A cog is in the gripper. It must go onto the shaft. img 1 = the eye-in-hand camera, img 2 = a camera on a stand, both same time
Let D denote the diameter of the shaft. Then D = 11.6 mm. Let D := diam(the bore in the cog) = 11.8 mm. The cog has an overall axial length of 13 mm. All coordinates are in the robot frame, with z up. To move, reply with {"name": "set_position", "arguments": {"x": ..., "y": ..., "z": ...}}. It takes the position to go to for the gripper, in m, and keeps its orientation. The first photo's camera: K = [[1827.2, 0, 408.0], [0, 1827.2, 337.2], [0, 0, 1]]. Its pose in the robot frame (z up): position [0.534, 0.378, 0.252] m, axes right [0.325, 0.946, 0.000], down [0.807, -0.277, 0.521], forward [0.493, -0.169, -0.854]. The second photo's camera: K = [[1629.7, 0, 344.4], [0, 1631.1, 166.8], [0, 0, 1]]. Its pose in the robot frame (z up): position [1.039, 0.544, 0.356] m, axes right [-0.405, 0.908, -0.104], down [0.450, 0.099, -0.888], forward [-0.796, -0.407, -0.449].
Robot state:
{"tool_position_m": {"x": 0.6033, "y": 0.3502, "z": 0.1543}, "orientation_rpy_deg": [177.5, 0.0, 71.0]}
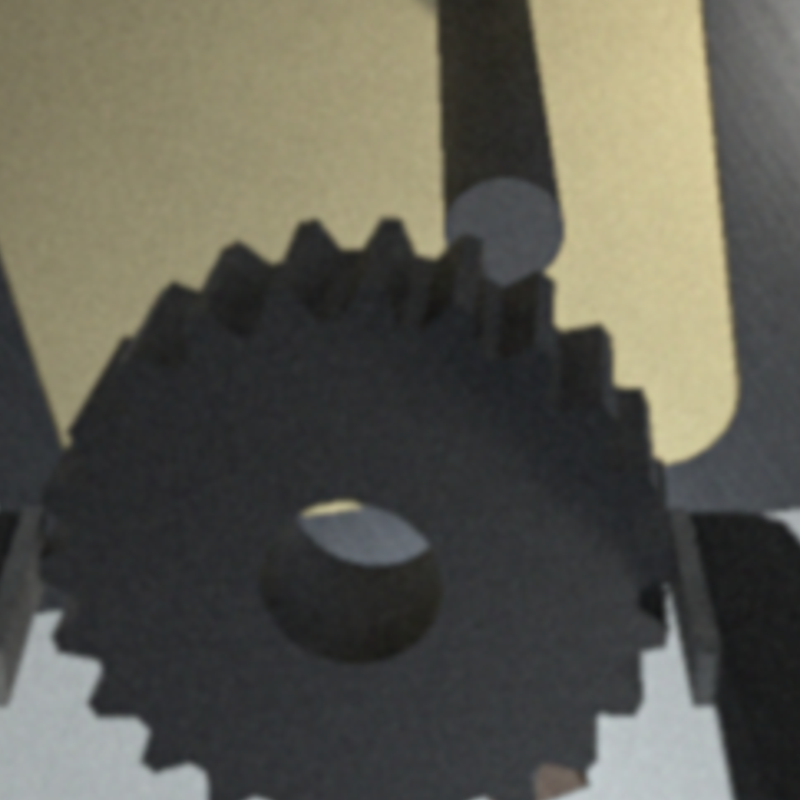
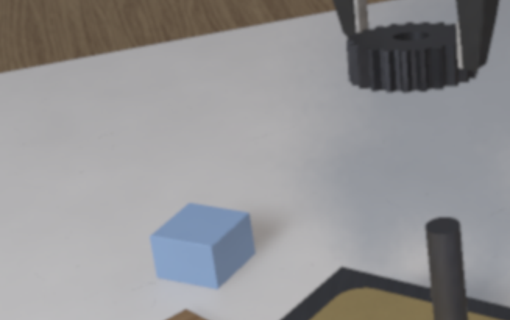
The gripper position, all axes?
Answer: {"x": 0.6033, "y": 0.3502, "z": 0.1543}
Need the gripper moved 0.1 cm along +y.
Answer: {"name": "set_position", "arguments": {"x": 0.6033, "y": 0.3512, "z": 0.1543}}
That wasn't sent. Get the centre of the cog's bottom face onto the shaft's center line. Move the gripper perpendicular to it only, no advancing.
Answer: {"name": "set_position", "arguments": {"x": 0.6120, "y": 0.3596, "z": 0.1543}}
